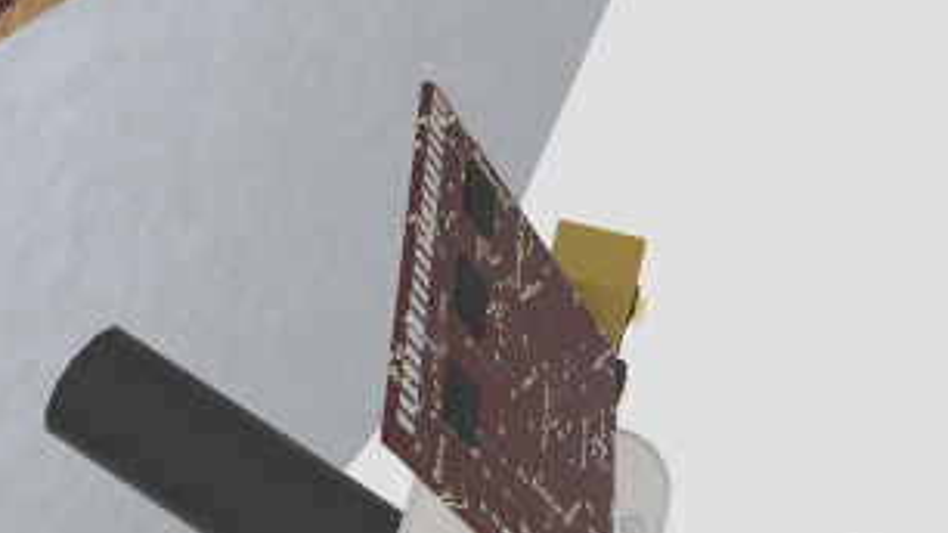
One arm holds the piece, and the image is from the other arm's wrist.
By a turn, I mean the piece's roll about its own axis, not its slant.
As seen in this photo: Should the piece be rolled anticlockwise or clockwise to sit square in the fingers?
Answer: clockwise
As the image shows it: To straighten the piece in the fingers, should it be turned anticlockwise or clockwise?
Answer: clockwise
